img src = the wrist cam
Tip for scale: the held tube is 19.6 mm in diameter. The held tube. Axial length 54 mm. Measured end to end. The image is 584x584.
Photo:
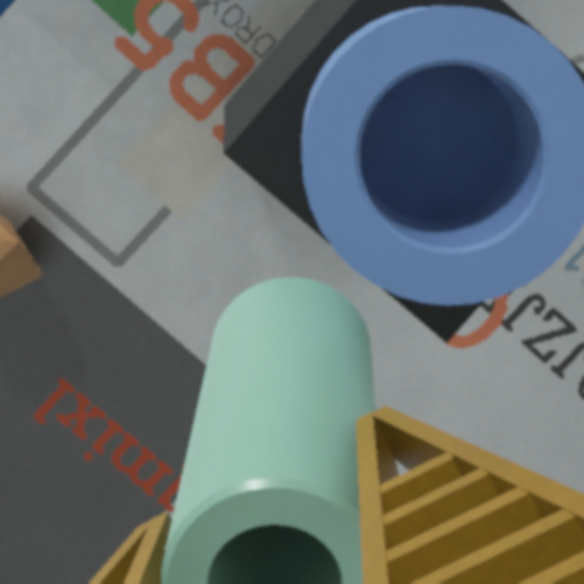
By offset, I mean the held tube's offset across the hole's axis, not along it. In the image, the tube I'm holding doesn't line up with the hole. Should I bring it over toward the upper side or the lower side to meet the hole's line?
upper

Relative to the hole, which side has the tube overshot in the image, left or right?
Left

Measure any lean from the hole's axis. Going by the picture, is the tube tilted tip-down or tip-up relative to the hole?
tip-up

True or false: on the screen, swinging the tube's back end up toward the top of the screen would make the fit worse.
False
